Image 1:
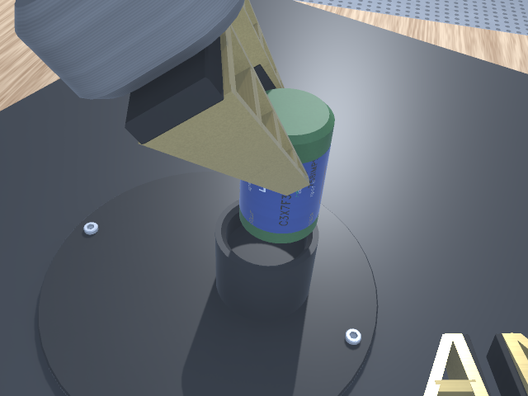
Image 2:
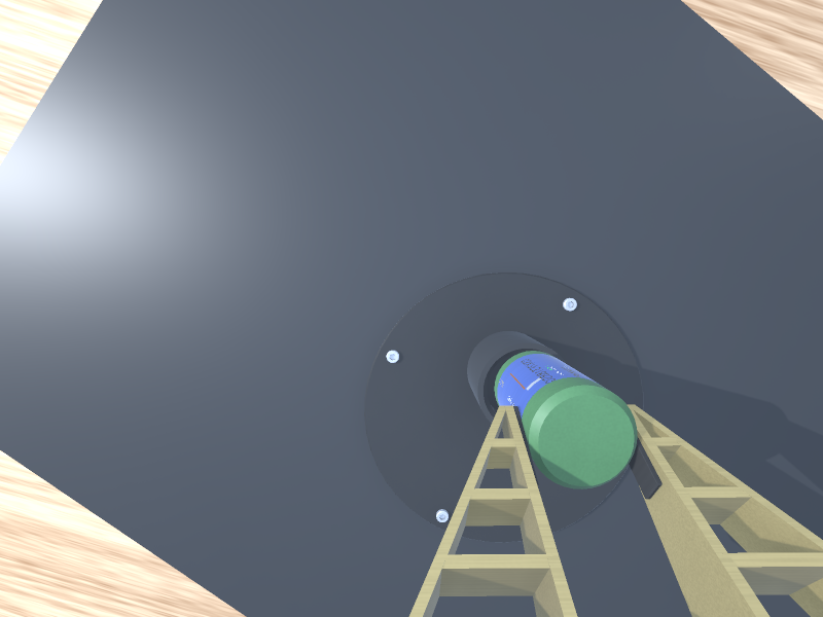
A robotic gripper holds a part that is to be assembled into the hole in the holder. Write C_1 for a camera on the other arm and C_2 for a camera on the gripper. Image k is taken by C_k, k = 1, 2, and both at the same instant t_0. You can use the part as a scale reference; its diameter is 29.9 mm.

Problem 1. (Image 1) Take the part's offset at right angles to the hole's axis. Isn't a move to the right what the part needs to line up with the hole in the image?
No

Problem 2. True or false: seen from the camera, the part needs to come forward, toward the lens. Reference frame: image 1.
True
